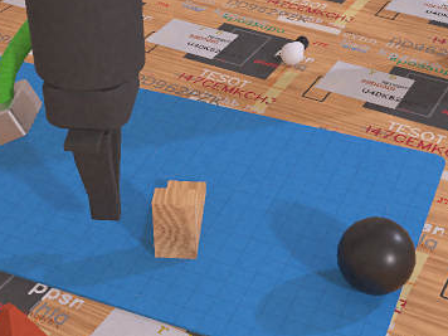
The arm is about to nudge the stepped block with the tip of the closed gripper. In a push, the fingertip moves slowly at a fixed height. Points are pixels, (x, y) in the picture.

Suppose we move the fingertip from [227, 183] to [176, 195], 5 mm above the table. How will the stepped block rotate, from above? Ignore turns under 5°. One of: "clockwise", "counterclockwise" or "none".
counterclockwise
